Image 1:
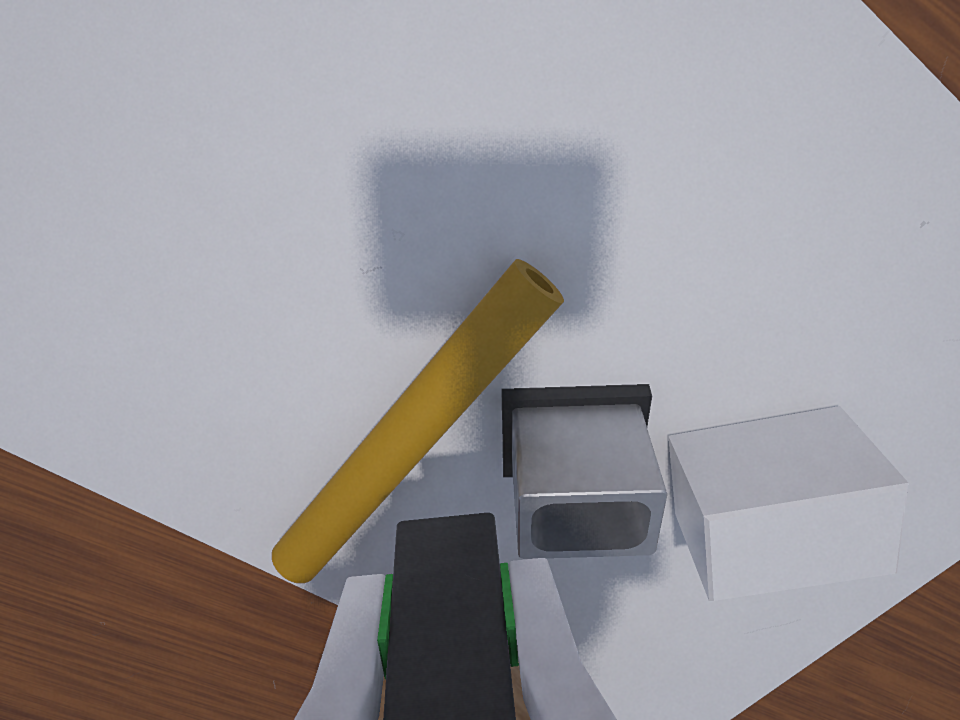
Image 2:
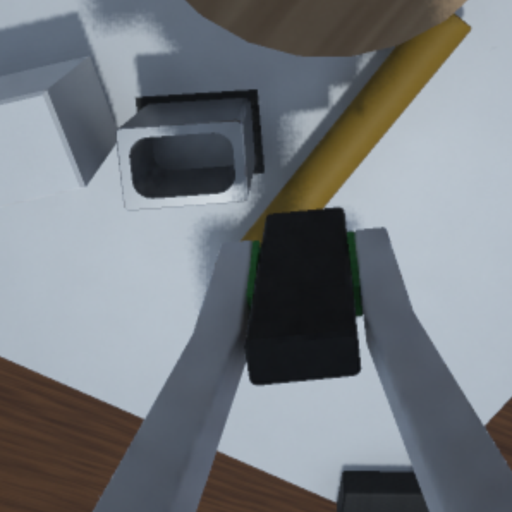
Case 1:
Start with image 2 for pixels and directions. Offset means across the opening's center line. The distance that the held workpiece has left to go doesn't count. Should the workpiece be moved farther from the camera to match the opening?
No

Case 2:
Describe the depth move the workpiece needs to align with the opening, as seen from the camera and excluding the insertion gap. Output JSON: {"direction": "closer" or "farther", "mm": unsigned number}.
{"direction": "closer", "mm": 5}

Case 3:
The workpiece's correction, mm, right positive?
-35 mm

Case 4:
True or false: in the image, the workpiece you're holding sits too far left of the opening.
False

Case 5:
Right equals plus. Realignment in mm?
-35 mm

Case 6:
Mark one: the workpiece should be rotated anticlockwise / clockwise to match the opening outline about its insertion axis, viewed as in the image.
clockwise

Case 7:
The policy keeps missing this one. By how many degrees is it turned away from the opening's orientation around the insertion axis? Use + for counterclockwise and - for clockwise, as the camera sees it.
3°

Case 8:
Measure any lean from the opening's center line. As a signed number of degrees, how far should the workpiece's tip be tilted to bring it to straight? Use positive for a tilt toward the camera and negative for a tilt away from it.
-6°

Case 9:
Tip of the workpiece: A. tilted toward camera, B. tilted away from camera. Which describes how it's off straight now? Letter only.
A

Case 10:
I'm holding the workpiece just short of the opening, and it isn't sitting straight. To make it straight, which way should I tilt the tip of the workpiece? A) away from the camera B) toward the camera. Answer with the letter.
A
